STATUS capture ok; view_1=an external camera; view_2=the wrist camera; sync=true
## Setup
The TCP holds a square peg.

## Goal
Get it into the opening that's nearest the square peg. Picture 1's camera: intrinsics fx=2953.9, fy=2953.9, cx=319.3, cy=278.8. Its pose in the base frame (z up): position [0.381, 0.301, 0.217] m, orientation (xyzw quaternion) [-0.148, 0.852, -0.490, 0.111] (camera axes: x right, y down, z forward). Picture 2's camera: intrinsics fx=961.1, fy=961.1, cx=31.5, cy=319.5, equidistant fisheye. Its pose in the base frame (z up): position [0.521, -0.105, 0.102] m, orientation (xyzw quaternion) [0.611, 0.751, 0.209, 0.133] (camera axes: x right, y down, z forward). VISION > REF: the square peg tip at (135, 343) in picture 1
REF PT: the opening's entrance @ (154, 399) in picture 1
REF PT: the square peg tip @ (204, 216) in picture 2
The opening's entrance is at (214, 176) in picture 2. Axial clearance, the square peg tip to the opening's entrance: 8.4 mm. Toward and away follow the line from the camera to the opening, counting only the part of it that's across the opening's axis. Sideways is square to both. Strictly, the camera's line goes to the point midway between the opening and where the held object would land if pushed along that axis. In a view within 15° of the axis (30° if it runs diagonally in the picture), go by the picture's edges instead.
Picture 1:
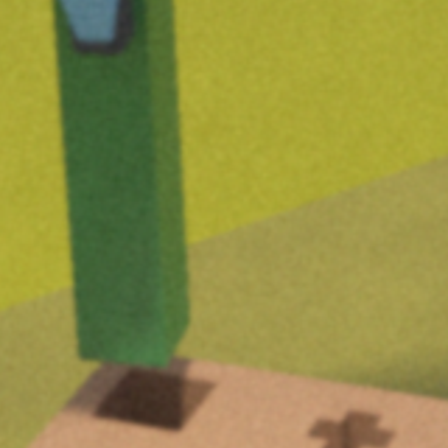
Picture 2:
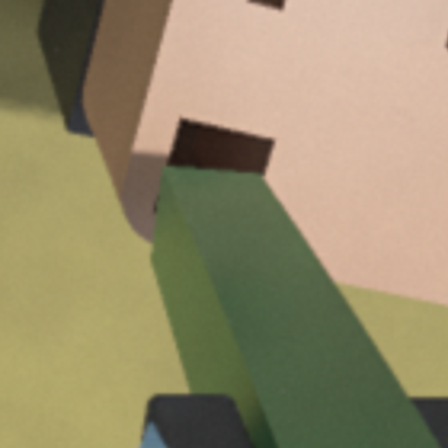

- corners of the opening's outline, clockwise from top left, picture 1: (129, 367), (218, 382), (179, 433), (88, 417)
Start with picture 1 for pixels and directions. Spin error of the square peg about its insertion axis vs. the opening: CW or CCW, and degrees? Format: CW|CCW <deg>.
CCW 9
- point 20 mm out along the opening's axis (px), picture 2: (248, 227)
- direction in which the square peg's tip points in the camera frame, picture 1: [0.03, 0.89, 0.46]
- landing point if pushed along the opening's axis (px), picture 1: (139, 388)
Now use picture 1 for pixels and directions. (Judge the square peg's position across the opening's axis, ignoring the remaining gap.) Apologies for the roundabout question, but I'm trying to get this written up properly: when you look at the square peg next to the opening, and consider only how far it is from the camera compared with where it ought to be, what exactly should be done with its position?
Move it closer to the camera
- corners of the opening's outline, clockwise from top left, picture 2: (179, 117), (276, 139), (246, 231), (152, 212)
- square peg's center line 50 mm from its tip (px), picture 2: (290, 402)
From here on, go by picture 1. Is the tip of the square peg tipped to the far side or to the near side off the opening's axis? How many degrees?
near side, 2°
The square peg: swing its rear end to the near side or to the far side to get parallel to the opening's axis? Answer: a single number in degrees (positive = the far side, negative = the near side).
-2
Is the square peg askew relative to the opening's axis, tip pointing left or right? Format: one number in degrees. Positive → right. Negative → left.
-1
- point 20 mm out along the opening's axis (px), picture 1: (145, 291)
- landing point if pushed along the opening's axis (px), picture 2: (192, 195)
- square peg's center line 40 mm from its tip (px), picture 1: (120, 115)
